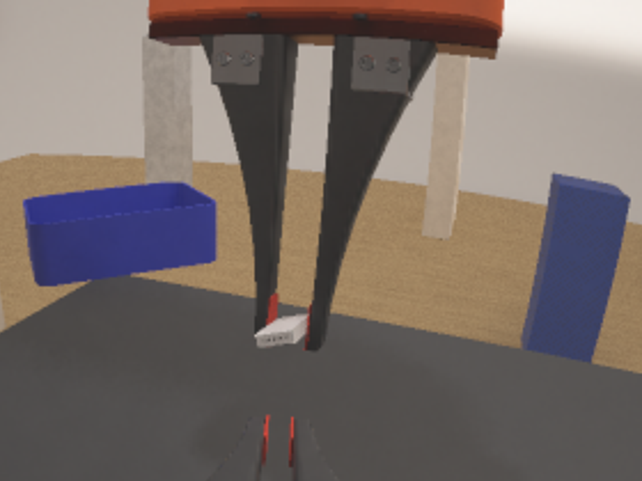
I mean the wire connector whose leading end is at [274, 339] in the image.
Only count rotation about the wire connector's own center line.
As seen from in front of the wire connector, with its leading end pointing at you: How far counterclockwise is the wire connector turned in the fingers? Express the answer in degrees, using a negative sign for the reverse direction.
+19

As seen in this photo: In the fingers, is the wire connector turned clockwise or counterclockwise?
counterclockwise

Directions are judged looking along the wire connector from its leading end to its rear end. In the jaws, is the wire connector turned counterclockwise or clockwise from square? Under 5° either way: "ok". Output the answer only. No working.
counterclockwise

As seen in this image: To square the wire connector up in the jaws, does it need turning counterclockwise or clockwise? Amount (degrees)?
19° clockwise
